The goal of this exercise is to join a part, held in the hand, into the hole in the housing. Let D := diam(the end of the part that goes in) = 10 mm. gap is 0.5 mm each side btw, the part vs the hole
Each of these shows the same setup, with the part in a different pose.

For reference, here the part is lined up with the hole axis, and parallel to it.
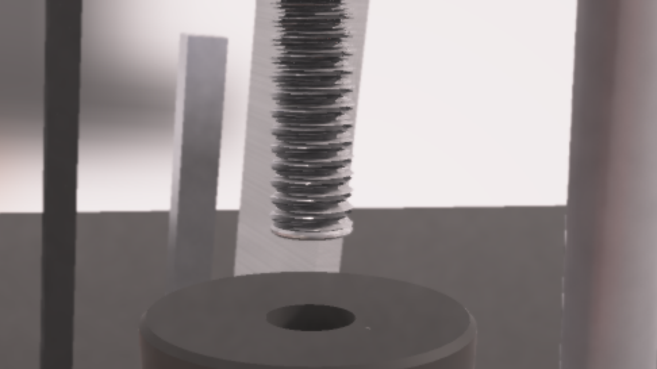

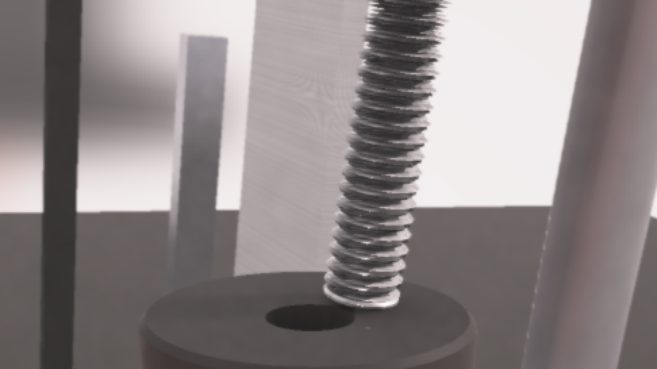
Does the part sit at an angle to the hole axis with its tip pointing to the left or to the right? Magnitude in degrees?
7° left
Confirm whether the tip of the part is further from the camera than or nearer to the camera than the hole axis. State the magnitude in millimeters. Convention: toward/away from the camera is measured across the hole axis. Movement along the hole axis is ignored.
6.2 mm further
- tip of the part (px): [360, 297]
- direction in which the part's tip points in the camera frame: [-0.13, 0.92, 0.37]

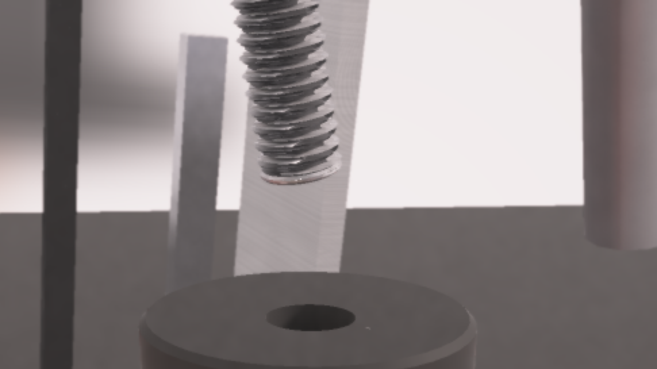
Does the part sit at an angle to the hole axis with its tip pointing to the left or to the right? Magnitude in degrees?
8° right
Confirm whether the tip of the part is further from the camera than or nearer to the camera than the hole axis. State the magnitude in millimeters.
0.7 mm further
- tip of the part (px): [300, 172]
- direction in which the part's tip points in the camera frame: [0.14, 0.88, 0.45]

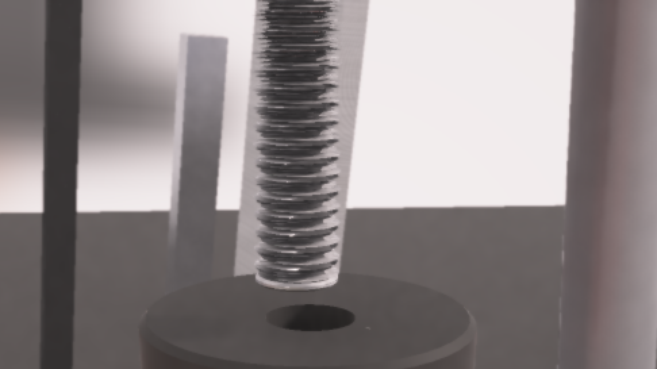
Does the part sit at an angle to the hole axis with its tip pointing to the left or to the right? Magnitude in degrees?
0°
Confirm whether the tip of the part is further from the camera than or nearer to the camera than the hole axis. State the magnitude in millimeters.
3.4 mm nearer
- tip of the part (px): [296, 281]
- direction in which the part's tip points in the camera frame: [-0.01, 0.95, 0.32]

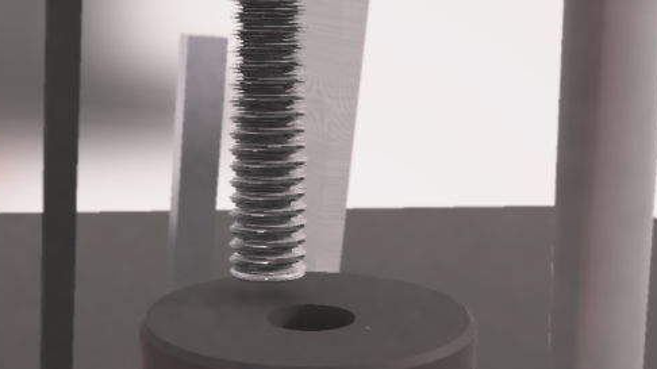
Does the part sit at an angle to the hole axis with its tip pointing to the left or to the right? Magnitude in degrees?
0°
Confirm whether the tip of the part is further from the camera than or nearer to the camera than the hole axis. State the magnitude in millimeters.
9.3 mm further
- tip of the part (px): [267, 275]
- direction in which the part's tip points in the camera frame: [-0.01, 0.96, 0.29]

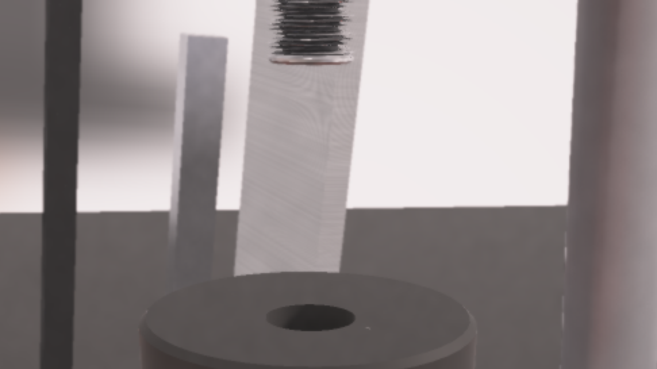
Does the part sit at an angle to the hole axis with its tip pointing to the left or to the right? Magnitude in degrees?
0°
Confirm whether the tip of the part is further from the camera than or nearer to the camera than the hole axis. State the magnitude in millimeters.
0.4 mm further
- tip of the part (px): [310, 62]
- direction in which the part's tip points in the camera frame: [-0.01, 0.95, 0.31]

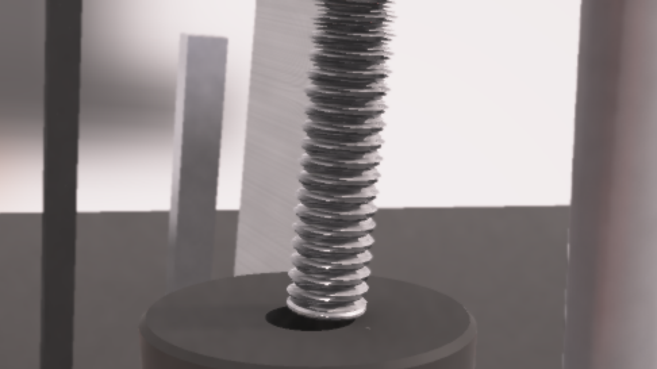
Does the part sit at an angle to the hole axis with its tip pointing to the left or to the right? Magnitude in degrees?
5° left
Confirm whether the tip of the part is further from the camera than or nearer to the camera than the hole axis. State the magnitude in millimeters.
1.0 mm further
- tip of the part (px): [325, 308]
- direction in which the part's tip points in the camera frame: [-0.09, 0.93, 0.35]
